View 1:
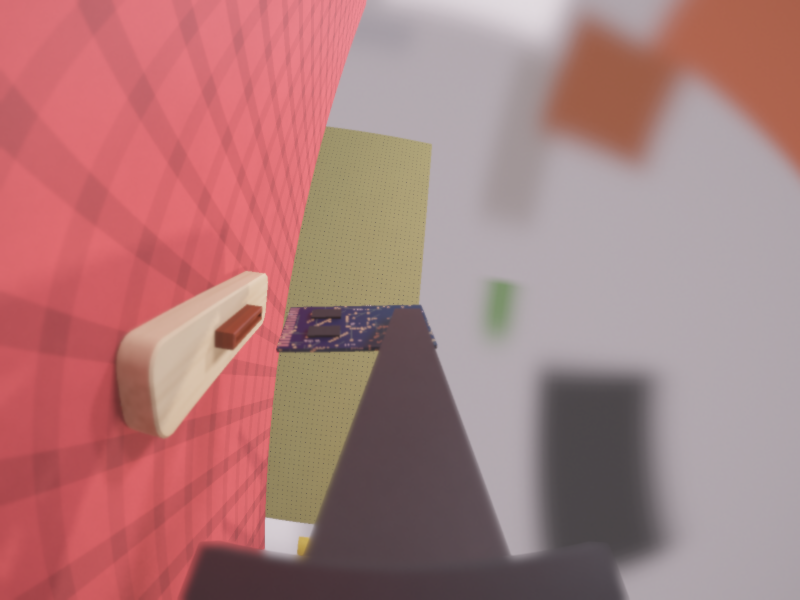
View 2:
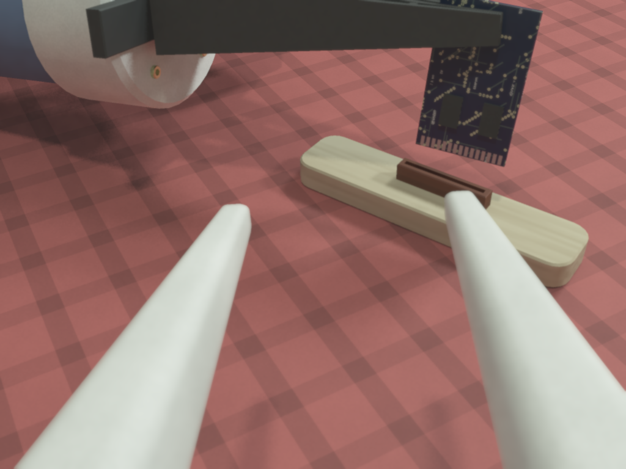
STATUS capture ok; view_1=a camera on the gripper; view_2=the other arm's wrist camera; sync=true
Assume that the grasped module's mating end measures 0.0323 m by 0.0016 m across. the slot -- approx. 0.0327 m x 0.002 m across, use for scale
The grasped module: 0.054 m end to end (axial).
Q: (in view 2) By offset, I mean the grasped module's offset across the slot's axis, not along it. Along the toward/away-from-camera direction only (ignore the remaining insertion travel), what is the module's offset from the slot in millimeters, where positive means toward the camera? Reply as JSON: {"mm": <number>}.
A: {"mm": 2.5}
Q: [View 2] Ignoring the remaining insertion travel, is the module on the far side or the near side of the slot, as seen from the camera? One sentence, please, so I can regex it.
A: It is on the near side.
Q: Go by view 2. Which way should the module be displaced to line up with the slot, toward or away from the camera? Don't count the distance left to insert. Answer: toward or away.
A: away
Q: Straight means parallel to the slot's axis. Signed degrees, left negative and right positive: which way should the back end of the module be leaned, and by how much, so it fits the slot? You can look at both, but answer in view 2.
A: -4°
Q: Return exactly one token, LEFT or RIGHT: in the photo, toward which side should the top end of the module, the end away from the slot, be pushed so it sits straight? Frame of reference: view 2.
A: LEFT
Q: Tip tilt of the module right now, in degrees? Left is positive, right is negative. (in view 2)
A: +4°
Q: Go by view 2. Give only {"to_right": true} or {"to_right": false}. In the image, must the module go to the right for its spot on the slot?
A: {"to_right": false}
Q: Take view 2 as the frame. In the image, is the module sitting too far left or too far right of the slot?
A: Right
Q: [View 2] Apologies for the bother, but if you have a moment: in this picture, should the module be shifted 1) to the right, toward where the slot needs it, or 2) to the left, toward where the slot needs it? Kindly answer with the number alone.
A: 2
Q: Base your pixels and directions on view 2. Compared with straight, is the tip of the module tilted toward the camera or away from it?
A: The tip is tilted 8° toward the camera.
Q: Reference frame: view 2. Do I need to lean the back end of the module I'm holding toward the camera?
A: Yes.
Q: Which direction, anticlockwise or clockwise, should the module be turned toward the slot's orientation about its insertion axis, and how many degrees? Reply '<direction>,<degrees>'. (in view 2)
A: clockwise,12
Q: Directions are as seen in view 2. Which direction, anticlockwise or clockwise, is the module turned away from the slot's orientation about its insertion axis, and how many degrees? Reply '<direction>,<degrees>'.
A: anticlockwise,12
